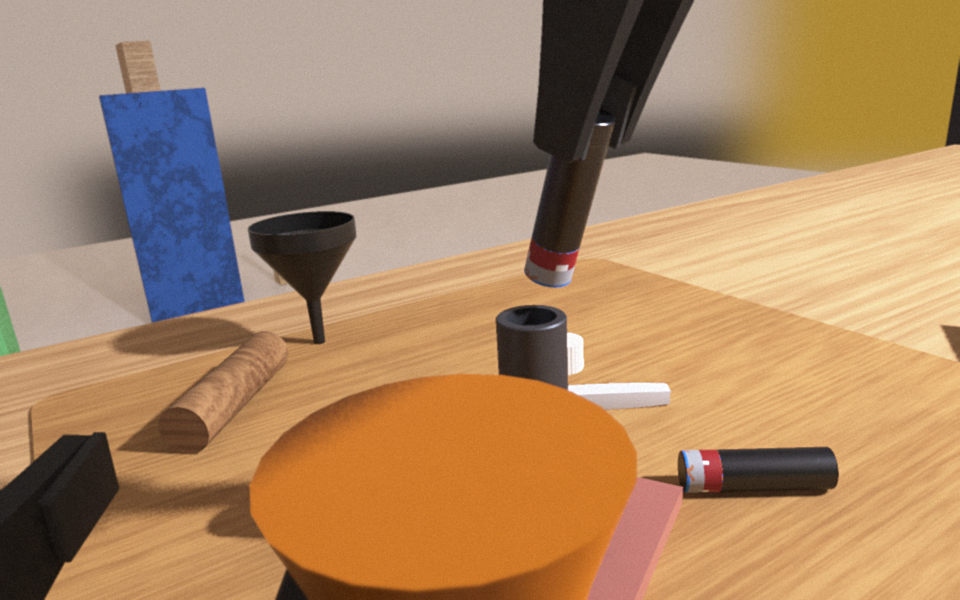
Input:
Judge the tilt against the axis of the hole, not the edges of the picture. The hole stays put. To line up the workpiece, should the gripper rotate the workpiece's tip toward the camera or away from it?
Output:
Rotate the tip 15° toward the camera.
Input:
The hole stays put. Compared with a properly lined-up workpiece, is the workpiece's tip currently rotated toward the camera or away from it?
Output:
The tip is rotated 15° away from the camera.
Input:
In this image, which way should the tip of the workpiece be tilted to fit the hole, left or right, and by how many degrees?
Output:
Right, 13 degrees
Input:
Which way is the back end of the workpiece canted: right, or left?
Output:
It's canted right.
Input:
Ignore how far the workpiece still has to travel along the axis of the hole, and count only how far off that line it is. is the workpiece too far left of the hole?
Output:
no
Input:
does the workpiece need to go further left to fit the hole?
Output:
yes
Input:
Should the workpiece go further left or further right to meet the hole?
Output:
left
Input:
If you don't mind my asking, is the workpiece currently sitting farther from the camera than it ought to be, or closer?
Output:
farther
